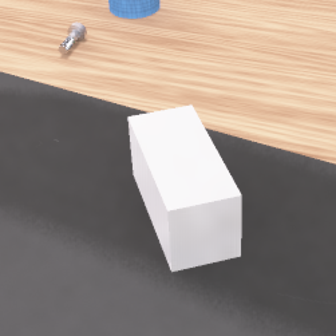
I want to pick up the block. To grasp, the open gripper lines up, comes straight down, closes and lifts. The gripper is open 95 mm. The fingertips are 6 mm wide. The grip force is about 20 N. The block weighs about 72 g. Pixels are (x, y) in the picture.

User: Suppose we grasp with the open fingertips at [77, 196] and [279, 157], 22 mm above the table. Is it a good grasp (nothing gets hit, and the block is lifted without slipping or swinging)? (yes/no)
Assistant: yes
